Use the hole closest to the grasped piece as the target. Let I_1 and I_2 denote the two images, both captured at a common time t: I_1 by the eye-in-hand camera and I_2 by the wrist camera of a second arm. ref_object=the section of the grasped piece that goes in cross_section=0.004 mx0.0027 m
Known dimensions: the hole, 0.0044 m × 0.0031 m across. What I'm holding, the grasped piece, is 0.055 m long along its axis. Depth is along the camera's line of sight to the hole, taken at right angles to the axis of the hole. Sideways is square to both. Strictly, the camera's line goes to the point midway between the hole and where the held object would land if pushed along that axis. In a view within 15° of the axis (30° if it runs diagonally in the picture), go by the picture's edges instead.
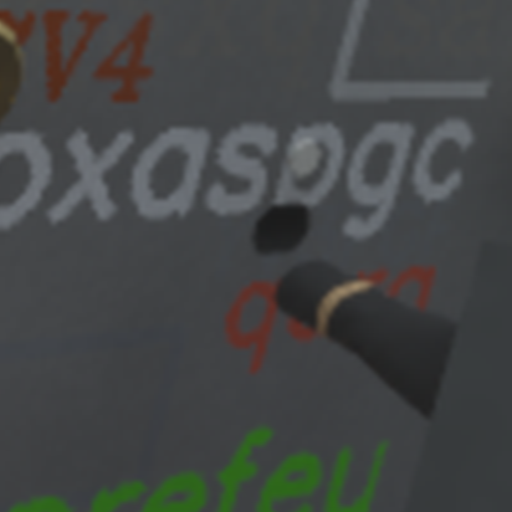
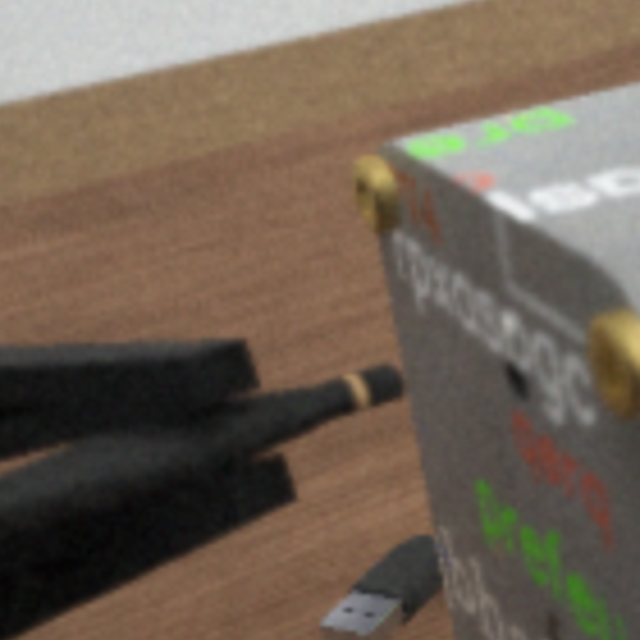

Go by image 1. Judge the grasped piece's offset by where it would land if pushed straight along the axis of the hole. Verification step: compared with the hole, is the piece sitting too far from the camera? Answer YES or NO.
NO

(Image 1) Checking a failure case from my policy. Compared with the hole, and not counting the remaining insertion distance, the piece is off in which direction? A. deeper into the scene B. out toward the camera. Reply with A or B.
B

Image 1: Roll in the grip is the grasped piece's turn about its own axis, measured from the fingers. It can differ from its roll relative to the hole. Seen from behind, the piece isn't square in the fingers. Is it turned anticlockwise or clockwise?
clockwise

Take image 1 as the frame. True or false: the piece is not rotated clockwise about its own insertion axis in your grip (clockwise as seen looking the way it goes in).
False

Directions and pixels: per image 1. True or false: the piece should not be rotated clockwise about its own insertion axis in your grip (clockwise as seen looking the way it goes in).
True
